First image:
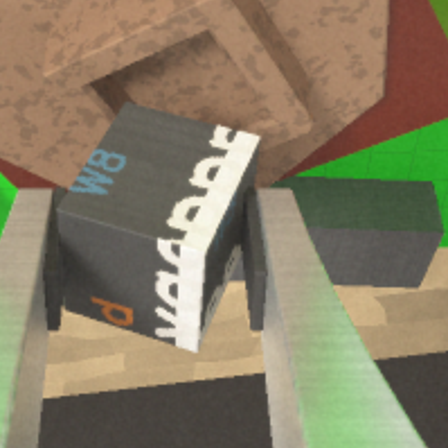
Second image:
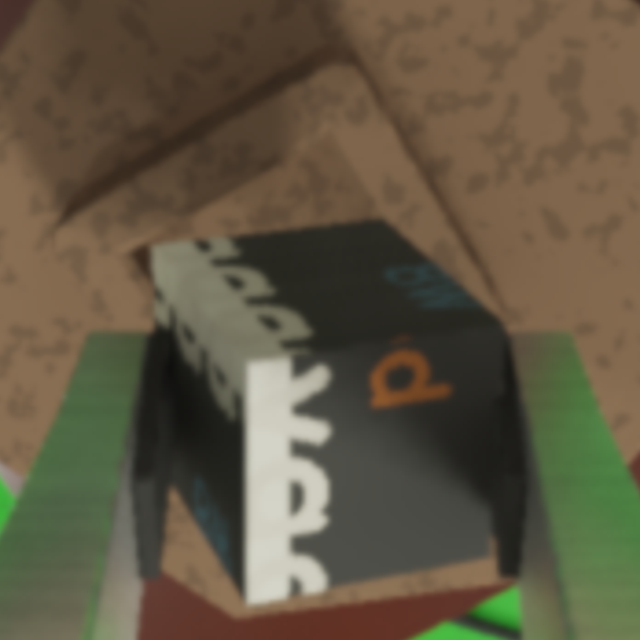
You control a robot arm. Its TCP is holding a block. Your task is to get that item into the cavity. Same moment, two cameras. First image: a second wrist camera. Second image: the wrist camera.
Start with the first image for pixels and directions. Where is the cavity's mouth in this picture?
x=181, y=105
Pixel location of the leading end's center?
x=189, y=170
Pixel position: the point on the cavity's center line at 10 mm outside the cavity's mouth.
x=182, y=144
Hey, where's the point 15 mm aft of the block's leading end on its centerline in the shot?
x=159, y=226
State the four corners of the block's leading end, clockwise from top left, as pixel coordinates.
x=126, y=100, x=261, y=135, x=248, y=236, x=126, y=201
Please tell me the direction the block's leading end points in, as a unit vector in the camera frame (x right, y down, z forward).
[0.36, -0.65, 0.67]
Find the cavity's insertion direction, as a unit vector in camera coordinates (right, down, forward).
[0.00, -0.77, 0.64]
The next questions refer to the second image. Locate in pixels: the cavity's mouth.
x=285, y=292
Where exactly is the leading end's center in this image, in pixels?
x=269, y=340
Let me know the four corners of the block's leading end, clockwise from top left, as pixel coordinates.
x=152, y=244, x=382, y=216, x=375, y=427, x=157, y=462
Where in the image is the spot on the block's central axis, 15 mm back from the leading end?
x=321, y=402
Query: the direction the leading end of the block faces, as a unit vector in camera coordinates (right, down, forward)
[-0.36, -0.40, 0.84]
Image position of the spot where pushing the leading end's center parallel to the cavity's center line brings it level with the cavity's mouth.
x=274, y=293
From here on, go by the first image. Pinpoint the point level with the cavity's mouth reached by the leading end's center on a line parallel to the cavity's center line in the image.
x=187, y=105
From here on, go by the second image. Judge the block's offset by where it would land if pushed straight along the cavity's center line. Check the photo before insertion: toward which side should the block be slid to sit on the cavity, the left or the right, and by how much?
The right, 1.2 mm
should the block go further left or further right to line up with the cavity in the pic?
further right
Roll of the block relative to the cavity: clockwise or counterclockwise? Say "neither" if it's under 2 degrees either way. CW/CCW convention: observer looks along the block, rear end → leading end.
clockwise
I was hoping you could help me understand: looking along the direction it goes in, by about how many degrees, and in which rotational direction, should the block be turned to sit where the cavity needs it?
30.8° counterclockwise
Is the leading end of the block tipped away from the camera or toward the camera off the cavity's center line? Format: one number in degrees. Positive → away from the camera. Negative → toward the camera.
-4.1
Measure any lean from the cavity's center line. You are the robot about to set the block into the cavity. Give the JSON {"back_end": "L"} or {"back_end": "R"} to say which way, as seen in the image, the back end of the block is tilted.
{"back_end": "R"}
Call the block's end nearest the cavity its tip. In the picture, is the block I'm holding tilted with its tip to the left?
Yes
